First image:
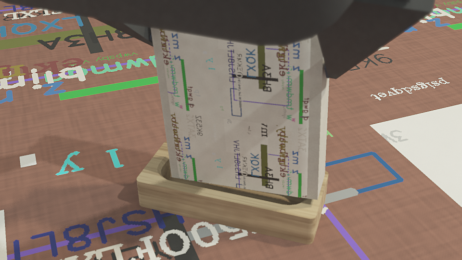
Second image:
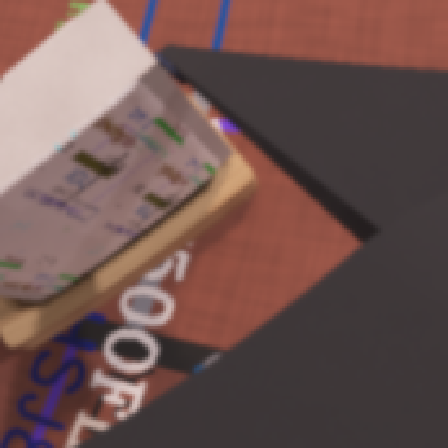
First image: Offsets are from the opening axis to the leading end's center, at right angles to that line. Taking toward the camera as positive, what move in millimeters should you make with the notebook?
-2.6 mm
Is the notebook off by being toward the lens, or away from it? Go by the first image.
Toward the lens, 2.6 mm.
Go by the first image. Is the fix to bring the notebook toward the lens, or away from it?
Away from the lens, 2.6 mm.
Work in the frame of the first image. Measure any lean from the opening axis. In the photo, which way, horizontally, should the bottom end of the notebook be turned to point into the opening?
Left
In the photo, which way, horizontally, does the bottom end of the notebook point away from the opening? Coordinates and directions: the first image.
Right
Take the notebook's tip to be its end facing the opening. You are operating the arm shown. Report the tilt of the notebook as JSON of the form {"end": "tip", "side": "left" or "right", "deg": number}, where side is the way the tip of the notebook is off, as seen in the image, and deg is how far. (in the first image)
{"end": "tip", "side": "right", "deg": 3}
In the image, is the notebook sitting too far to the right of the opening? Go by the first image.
Yes
